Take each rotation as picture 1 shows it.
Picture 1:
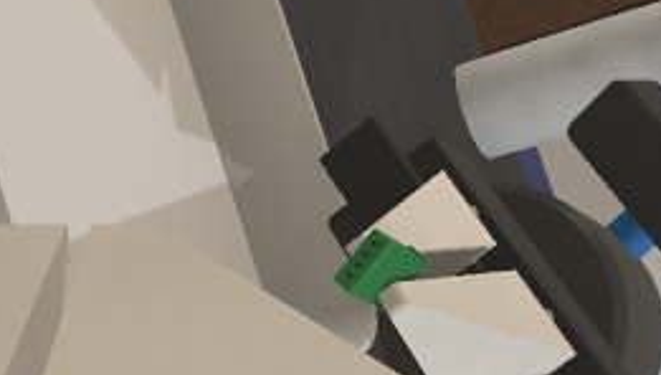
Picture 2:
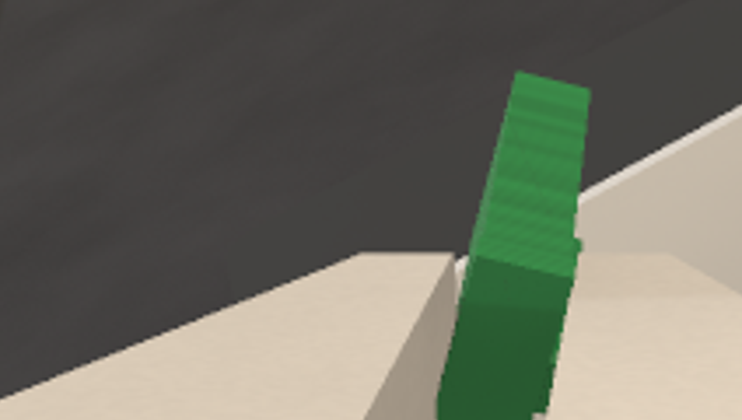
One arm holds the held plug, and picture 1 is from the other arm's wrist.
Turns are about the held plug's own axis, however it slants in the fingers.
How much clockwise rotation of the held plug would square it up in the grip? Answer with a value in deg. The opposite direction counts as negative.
+15

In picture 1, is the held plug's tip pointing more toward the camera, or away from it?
toward

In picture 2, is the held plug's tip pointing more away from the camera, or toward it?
away

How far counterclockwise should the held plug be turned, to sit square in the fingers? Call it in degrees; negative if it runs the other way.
-15
